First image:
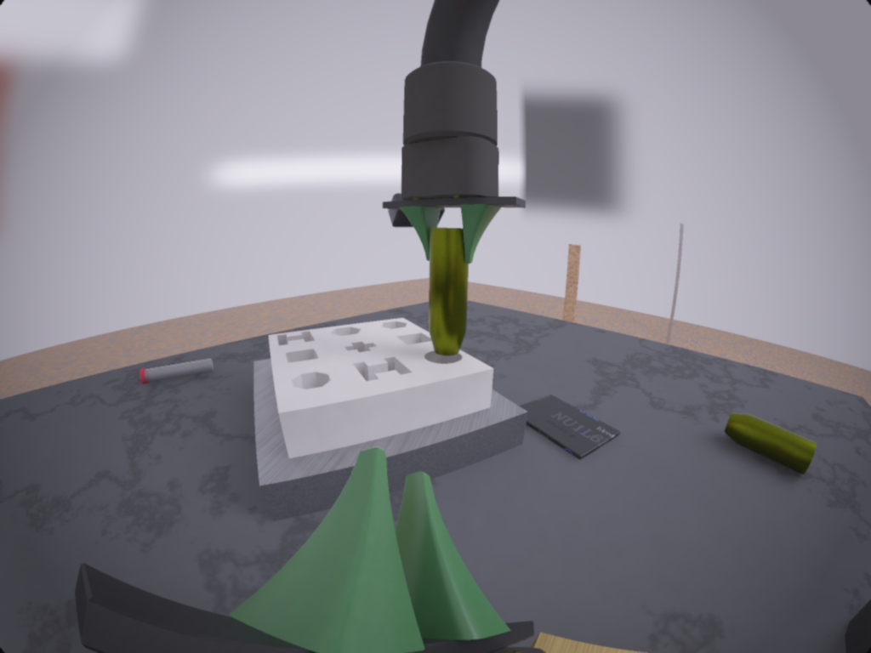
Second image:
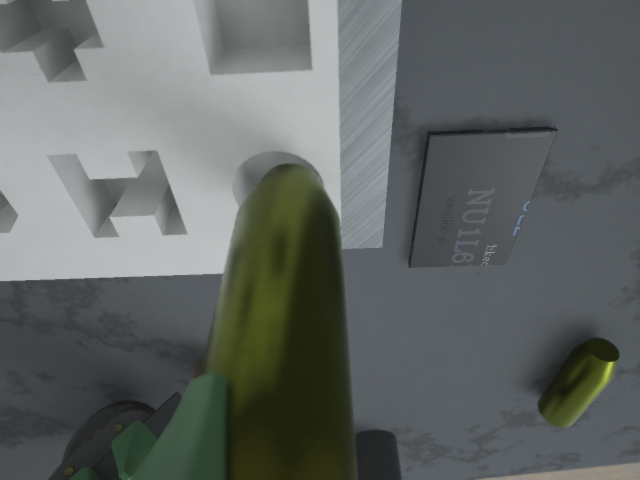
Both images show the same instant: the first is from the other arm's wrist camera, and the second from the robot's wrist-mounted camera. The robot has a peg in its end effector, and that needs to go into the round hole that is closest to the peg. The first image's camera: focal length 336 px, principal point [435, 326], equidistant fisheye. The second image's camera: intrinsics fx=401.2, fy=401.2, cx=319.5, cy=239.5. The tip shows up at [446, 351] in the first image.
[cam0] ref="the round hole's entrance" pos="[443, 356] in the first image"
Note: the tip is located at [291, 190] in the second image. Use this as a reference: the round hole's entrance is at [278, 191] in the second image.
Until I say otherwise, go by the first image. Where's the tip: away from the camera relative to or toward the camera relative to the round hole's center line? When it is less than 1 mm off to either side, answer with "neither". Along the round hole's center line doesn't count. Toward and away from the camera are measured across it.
Away

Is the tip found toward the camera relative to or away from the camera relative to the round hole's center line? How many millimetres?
Away, 4.7 mm

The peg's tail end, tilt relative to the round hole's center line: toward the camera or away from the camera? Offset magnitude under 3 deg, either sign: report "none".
none

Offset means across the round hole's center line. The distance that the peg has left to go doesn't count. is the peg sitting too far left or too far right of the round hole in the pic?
too far right

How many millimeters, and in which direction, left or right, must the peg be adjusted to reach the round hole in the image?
2.8 mm, left

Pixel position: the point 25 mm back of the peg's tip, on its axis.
[447, 322]

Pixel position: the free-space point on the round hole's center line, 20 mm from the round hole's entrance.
[443, 333]

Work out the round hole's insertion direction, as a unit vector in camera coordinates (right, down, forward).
[-0.01, 0.96, 0.28]

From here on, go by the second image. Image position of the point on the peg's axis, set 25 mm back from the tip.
[287, 241]

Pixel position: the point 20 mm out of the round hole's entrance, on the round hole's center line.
[273, 230]

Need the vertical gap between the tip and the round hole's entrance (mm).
2.9 mm

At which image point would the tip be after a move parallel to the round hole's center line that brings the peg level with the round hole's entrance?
[291, 185]

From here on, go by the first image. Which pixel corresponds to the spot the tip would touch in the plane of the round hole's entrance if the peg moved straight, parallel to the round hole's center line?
[446, 354]

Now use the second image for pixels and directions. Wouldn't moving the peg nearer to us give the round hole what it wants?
No

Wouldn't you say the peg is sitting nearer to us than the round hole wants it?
Yes
